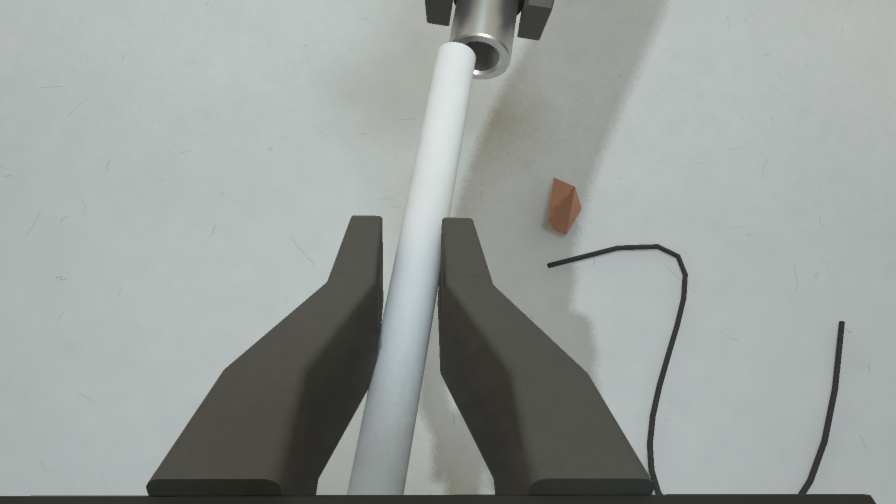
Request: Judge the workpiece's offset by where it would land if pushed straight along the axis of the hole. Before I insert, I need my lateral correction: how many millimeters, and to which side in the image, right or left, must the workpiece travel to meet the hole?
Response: 5.3 mm, right
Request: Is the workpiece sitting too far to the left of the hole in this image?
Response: Yes
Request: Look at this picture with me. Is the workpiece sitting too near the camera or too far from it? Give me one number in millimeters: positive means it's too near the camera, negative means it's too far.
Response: +2.1 mm
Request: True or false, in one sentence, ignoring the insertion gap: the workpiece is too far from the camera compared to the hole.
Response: False, it is not too far from the camera.
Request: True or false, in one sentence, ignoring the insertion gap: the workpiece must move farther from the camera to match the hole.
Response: True, it must move farther from the camera.
